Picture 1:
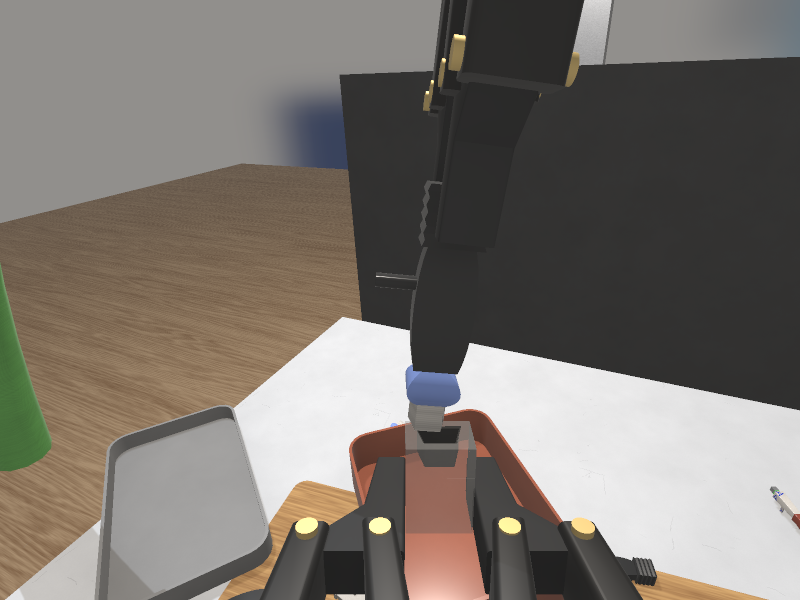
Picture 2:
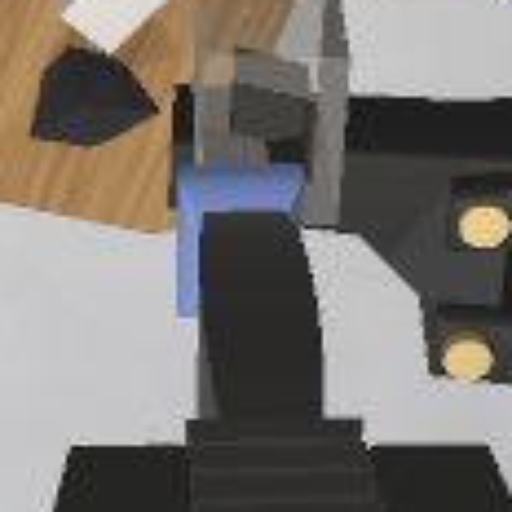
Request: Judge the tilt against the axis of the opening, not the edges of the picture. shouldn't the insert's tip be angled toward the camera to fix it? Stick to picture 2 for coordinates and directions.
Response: yes

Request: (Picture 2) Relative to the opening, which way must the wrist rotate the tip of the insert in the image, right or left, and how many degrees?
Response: Right, 2 degrees

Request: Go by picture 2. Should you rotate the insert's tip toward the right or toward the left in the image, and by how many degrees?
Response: Toward the right, 2°

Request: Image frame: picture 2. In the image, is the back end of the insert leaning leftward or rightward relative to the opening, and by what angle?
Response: Rightward, 2°

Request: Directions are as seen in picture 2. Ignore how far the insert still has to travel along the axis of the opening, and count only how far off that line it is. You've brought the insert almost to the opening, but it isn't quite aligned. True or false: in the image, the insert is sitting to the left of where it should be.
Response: True

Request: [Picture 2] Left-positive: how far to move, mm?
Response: -3.6 mm

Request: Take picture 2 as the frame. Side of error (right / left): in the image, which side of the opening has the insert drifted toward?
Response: Left

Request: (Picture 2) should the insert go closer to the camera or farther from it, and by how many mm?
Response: closer to the camera, 2.6 mm

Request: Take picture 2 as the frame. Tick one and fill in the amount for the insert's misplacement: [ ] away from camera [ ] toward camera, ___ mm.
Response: Away from camera, 2.6 mm
